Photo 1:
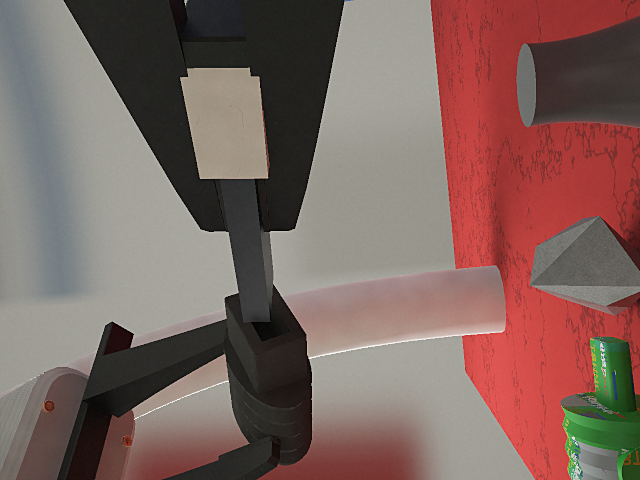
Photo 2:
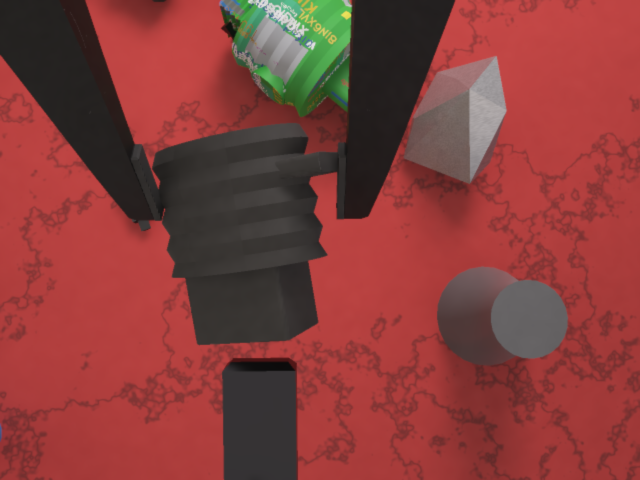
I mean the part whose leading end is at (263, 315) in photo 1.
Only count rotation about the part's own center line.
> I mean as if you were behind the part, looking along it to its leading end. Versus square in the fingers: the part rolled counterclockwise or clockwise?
Clockwise

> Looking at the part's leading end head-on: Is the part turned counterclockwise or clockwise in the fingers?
Counterclockwise

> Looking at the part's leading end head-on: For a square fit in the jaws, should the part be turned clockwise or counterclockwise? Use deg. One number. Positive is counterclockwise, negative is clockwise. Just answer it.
-25.9

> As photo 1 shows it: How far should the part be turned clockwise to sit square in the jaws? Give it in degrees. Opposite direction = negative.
25.9
